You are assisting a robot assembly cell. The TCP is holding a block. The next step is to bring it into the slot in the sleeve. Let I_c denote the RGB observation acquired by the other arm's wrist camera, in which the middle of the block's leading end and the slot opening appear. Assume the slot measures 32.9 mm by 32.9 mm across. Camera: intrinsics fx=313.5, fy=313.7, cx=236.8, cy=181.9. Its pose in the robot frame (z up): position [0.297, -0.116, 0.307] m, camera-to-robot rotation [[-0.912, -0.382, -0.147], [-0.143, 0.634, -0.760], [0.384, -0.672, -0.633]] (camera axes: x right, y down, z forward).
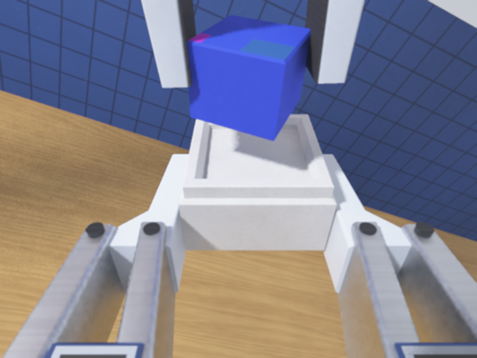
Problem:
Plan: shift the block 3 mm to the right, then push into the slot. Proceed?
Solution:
No. Tilt the block's back end 3 degrees to the left and 3 degrees further from the camera, pivoting on its leading end. Twist it 24 degrees anticlockwise, as seen from its back end. Then make that move, and slide it straight in.
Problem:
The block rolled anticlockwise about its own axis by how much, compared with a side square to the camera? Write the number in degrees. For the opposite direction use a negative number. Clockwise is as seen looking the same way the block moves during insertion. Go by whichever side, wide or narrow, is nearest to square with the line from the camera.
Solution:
-20
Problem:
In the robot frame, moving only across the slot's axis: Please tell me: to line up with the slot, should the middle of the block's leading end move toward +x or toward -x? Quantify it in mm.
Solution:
-x, 2 mm
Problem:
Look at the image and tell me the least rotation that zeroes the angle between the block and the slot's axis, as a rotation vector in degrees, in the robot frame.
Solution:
[3, 3, -1]
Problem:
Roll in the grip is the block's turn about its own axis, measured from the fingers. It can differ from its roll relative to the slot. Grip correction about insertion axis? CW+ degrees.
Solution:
-24°
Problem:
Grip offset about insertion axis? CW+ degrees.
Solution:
+24°
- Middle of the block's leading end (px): (248, 109)
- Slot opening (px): (255, 144)
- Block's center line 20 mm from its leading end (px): (252, 42)
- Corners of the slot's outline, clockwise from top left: (209, 120), (297, 120), (313, 175), (201, 175)
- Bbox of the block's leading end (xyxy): [193, 84, 297, 140]
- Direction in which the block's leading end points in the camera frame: [-0.04, 0.73, 0.69]
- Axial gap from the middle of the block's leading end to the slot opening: 13 mm
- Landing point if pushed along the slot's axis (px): (247, 143)
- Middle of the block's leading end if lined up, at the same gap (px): (256, 109)
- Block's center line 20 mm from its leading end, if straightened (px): (249, 40)
